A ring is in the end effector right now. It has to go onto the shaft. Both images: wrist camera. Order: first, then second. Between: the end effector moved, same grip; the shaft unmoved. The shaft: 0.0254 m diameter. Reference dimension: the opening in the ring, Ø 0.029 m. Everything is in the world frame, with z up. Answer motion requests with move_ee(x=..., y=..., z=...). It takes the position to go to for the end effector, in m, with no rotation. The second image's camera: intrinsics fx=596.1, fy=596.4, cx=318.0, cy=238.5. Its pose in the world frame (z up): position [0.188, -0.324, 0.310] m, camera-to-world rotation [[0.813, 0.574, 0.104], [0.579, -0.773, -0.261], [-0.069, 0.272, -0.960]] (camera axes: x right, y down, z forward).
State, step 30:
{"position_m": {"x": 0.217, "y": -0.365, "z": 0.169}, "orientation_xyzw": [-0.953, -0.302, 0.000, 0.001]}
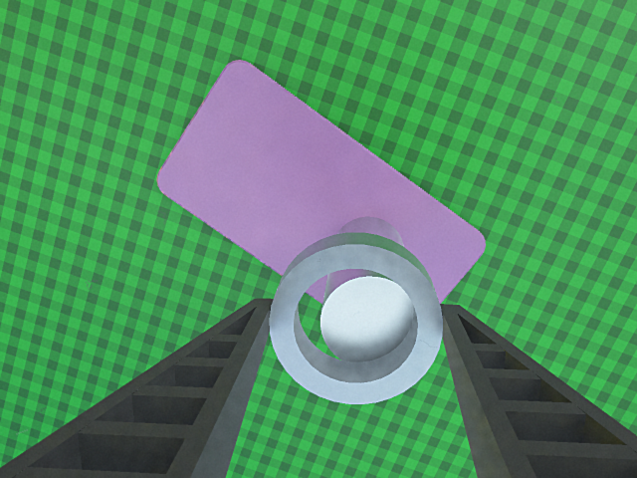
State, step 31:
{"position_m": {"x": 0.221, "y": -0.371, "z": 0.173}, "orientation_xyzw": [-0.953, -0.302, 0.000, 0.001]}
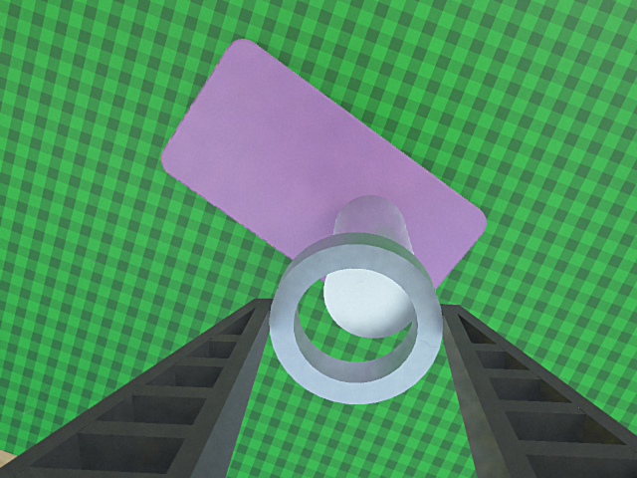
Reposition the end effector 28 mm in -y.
move_ee(x=0.221, y=-0.399, z=0.173)

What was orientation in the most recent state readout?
[-0.953, -0.302, 0.000, 0.001]

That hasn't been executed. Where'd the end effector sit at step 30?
{"x": 0.217, "y": -0.365, "z": 0.169}
